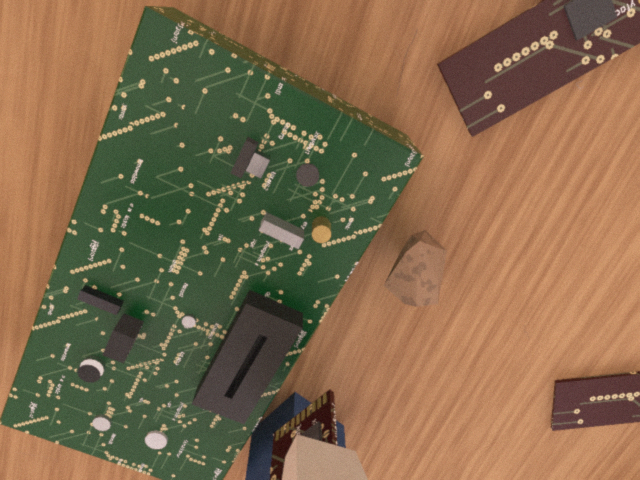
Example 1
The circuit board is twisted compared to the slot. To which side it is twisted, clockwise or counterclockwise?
Clockwise
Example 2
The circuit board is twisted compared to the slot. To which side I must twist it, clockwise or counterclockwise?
Counterclockwise
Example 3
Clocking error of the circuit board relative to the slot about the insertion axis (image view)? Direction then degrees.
CW 18 deg
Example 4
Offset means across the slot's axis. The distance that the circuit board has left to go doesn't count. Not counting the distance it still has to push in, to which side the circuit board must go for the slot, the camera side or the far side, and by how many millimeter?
To the camera side, 13.1 mm.
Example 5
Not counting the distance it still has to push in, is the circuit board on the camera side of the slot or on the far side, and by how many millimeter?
On the far side, 13.1 mm.
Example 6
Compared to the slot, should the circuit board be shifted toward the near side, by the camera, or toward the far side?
Toward the near side, 13.1 mm.
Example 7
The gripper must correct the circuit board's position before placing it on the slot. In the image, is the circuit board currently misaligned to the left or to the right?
To the right
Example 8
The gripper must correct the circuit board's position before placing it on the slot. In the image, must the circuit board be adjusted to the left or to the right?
To the left
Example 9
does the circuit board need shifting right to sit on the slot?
no
